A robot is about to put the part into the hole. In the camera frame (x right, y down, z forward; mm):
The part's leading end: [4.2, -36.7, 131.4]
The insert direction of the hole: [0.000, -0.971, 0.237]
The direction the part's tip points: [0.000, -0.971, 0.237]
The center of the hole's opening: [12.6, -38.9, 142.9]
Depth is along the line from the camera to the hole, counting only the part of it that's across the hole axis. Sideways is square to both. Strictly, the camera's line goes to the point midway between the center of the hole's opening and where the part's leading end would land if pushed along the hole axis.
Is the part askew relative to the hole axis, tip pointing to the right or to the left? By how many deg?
0 degrees

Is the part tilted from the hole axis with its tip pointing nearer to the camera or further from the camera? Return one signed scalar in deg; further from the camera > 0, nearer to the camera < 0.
0

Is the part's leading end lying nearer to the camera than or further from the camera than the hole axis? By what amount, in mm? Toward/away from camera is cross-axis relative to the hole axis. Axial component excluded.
11 mm nearer

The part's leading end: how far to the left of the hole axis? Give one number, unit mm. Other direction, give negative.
8
